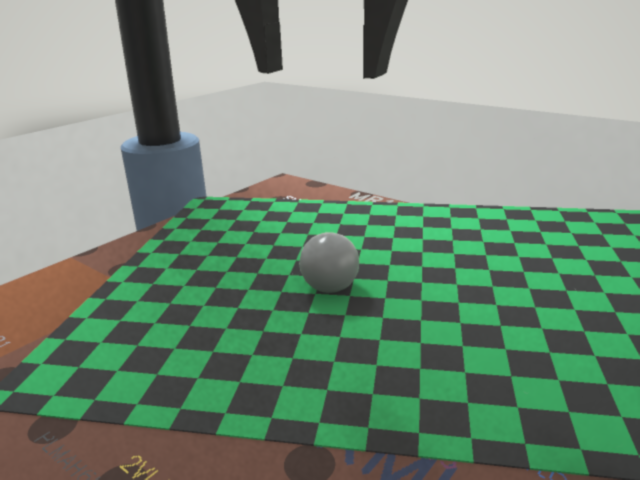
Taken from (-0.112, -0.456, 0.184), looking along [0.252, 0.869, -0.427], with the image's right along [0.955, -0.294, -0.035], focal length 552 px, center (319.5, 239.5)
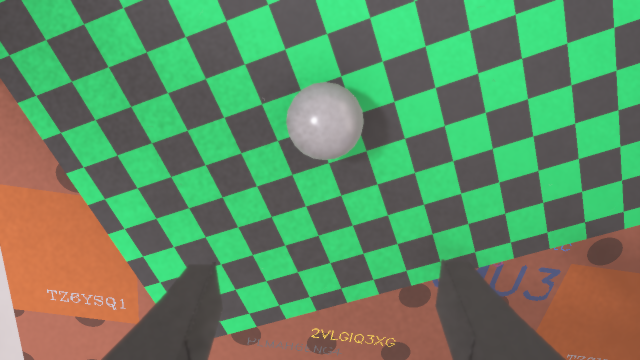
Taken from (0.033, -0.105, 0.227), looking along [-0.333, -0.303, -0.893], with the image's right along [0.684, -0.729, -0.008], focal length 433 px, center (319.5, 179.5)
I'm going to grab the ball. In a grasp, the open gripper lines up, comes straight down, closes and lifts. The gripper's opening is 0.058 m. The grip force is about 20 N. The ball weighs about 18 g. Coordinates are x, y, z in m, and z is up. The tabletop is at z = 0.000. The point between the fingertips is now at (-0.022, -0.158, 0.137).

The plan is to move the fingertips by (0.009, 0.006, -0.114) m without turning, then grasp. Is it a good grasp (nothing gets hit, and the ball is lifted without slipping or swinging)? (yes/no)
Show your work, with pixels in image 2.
Open fingertips: (271, 113) and (389, 111)
Their height above the table: 0.023 m
Way in: clear.
The fingers overlap it by 0.015 m from their tips.
Width at the pads: 0.036 m
Once gripped, the pads press on it about 10° from head-on.
Weight: about 18 g
Center of mass: (324, 121), 0.006 m horizontally from the middle of where it's gripped
The pads can hold that.
Answer: yes
